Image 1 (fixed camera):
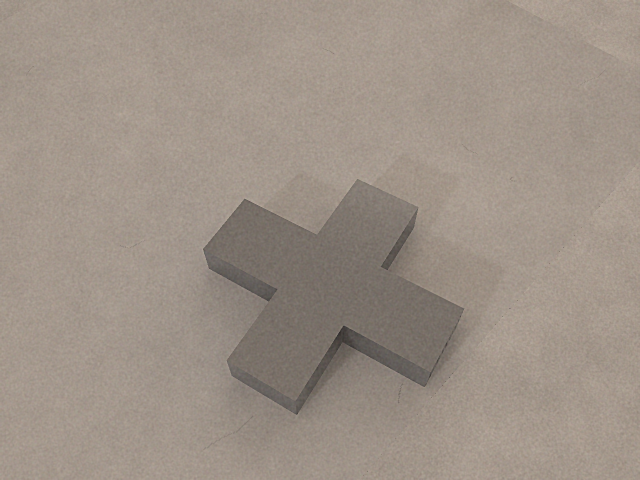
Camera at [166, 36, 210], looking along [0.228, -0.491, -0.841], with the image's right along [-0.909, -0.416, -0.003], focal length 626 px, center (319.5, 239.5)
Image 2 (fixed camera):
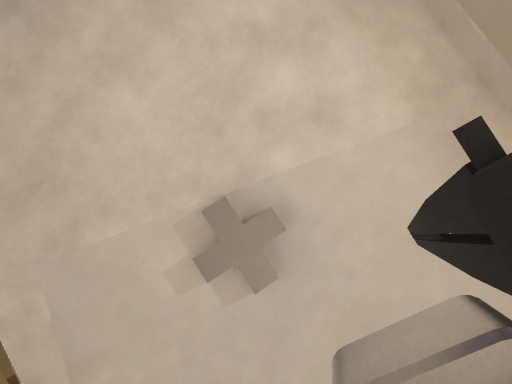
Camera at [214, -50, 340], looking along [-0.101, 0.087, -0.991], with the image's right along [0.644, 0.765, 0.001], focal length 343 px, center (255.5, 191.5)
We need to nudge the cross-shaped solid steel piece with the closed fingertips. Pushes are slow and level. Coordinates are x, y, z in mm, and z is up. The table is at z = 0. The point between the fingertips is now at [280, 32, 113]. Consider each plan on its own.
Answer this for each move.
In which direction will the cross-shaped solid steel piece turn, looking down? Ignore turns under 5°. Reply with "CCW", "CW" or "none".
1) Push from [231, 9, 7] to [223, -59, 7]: CW
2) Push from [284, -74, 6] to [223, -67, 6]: none
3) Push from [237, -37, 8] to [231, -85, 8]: CW
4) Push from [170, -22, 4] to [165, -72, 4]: CCW
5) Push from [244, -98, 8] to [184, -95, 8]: CW
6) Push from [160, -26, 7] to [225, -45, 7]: CW
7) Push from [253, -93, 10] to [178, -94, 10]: CW
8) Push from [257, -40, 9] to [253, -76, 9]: CW
